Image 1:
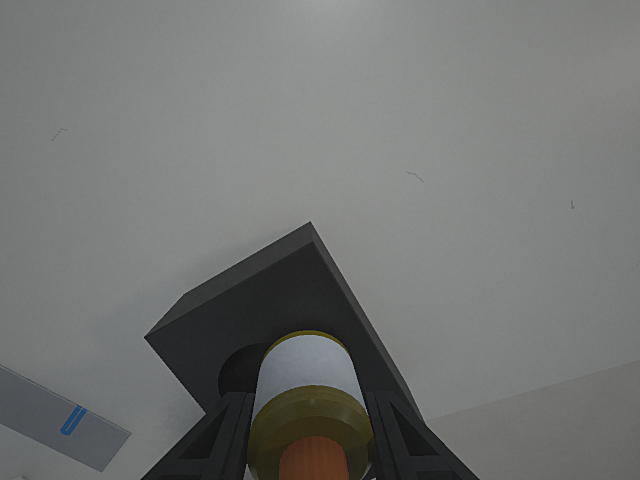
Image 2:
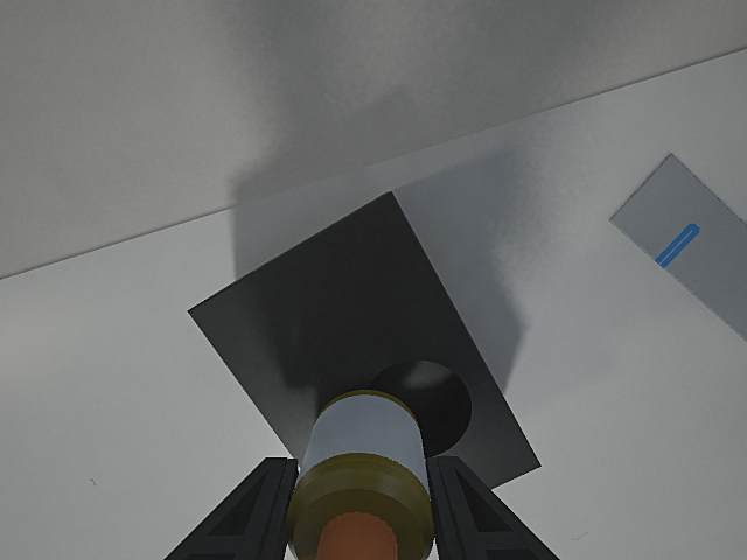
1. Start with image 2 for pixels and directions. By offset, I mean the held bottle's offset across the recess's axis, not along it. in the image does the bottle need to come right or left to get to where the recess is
right

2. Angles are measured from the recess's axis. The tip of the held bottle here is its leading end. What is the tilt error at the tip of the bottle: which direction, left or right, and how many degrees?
Right, 2°

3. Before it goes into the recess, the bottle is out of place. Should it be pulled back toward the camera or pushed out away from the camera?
Pulled back
